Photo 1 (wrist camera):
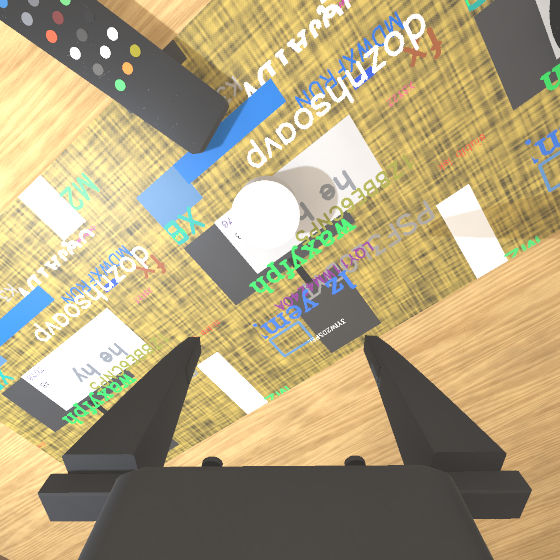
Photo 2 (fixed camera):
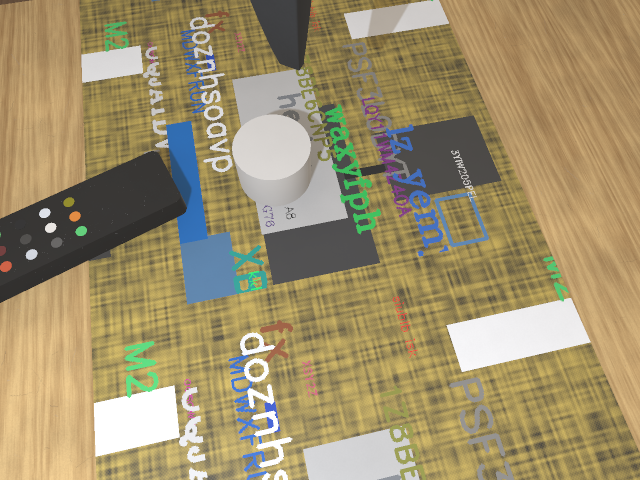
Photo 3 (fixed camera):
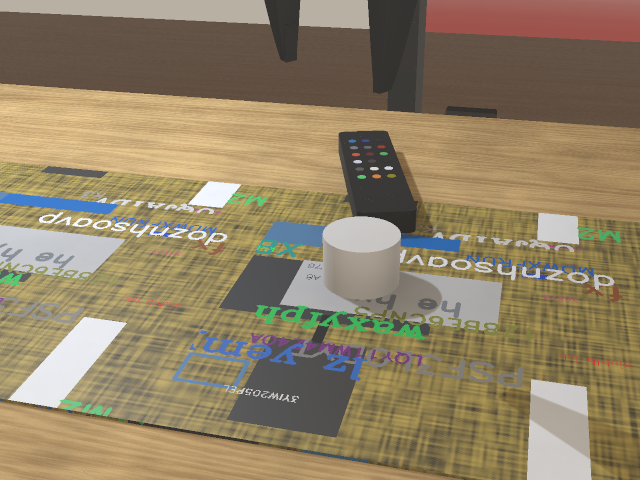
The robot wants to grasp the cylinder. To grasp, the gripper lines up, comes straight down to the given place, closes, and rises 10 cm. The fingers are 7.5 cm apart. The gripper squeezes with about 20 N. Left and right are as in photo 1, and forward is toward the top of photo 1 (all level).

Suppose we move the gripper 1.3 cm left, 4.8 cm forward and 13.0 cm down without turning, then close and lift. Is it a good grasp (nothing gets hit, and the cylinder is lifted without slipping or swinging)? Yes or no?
Yes

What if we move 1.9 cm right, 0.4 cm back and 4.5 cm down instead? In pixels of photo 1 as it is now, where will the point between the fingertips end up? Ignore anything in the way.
(313, 304)

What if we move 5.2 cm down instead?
(281, 294)
